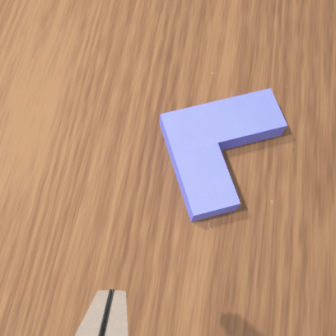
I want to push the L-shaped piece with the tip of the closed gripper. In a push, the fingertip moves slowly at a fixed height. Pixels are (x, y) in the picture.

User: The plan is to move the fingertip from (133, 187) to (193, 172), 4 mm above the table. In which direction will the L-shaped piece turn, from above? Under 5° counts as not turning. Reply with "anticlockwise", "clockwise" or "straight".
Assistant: anticlockwise
